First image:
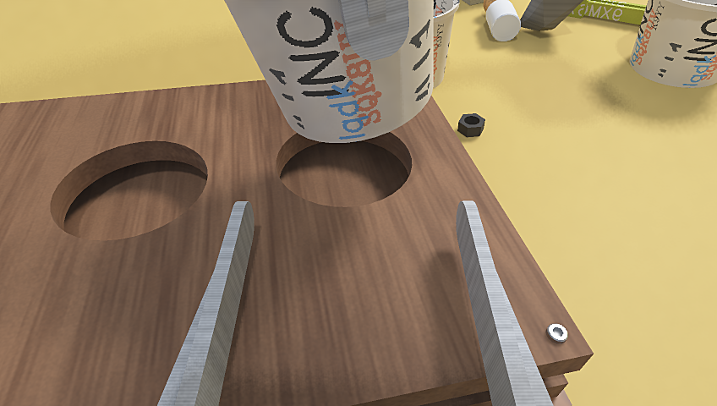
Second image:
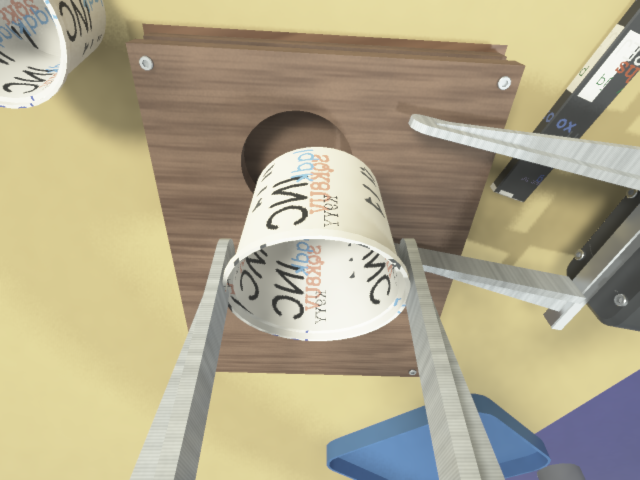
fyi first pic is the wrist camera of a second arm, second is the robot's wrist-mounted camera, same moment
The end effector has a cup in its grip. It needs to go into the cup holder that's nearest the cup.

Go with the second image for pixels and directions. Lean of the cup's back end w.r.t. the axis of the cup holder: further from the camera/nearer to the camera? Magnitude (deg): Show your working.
If it were straight, the cup would be seen about 29° from end-on
It's seen about 43° from end-on
Its back end leans 43 - 29 = 14° further from the camera, so its leading end points nearer to the camera
Final answer: 14 degrees further

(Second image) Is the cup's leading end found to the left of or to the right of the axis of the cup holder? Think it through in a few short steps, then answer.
Leading end at (317, 198), cup holder at (297, 167)
Gap along the axis ≈ 27.0 mm
Pushed straight in, it lands at (317, 162)
Its miss has a component of 19.6 px to the right
Scale that way ≈ 2.68 px/mm
Offset = 19.6 / 2.68 = 7.3 mm
Final answer: Right

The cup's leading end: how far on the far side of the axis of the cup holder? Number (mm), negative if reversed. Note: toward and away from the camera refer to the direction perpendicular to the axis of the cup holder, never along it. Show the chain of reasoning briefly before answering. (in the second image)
The second image: leading end at (317, 198), cup holder at (297, 167)
The first image: leading end at (357, 93), cup holder at (344, 159)
Let g be the gap along the axis, d the offset away from the second image's camera, and s the offset to the right in the second image
s ≈ 7.3 mm
In the second image it looks 9.0 mm out along the axis: 0.42 g + 0.9 d - 0.05 s = 9.0
In the first image it looks 16.7 mm out along the axis: 0.78 g - 0.11 d - 0.62 s = 16.7
Solving: g = 26.9 mm, d = -2.2 mm
Final answer: -2.2
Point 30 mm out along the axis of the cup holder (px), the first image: (343, 69)
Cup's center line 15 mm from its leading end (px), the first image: (343, 38)
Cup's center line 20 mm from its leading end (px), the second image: (316, 246)
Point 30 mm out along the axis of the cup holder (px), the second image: (293, 208)
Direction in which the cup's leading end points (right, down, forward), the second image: [0.00, -0.75, 0.66]
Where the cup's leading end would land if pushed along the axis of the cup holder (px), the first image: (356, 173)

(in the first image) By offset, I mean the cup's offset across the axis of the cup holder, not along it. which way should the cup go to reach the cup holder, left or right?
left

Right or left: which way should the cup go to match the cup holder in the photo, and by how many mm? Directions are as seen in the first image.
Left, 3.6 mm
